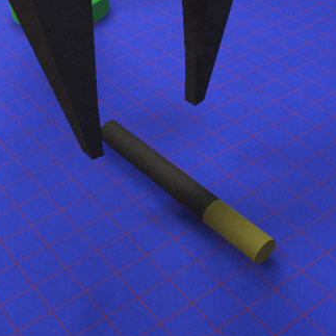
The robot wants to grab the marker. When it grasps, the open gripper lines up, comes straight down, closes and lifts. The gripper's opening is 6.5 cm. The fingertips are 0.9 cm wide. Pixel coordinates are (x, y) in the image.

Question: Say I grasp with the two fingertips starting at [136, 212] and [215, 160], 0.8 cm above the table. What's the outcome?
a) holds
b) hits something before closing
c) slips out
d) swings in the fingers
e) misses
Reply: a
